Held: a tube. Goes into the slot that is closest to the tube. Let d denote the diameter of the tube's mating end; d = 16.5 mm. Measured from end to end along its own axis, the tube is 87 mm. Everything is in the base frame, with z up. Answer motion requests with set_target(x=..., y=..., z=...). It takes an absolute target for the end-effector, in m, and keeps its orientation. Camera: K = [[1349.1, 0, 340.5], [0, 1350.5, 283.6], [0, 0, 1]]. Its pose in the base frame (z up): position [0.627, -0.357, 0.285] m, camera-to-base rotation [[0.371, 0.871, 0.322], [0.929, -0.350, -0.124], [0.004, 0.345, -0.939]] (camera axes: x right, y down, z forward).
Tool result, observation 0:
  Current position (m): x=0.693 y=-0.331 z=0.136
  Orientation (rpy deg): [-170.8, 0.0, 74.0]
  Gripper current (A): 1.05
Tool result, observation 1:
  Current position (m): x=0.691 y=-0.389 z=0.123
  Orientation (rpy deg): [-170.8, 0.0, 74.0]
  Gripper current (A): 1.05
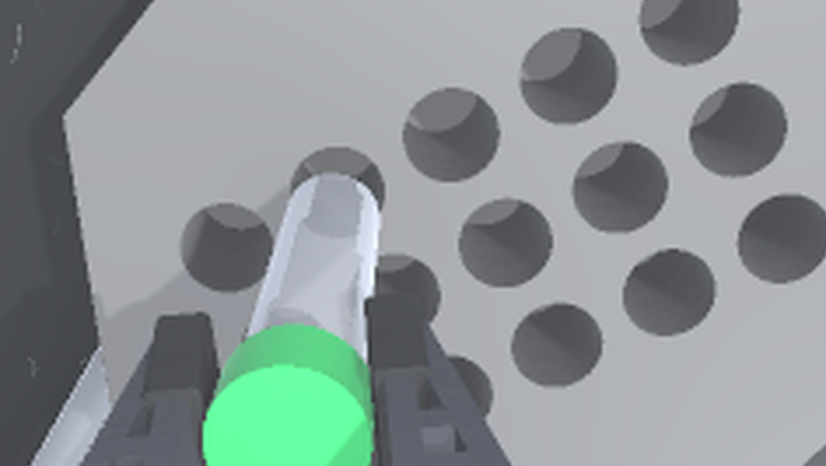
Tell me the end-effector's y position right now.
-0.389
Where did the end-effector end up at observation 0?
x=0.693 y=-0.331 z=0.136
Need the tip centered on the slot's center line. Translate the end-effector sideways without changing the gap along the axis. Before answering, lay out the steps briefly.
Now at x=0.691 y=-0.389 z=0.123
Move by x=-0.002 y=0.001 z=0.000
x: 0.691 - 0.002 = 0.689
y: -0.389 + 0.001 = -0.388
z: 0.123 + 0.000 = 0.123
Final answer: set_target(x=0.689, y=-0.388, z=0.123)
